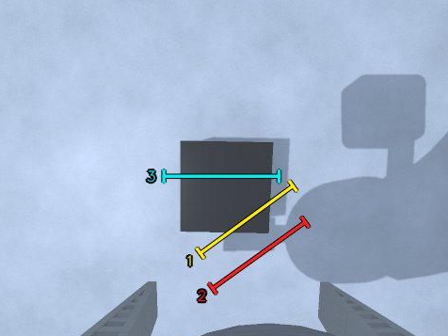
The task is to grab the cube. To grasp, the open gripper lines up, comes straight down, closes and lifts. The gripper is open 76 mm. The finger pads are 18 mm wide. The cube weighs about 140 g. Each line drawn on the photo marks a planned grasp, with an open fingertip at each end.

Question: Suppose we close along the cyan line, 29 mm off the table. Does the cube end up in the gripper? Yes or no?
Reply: Yes
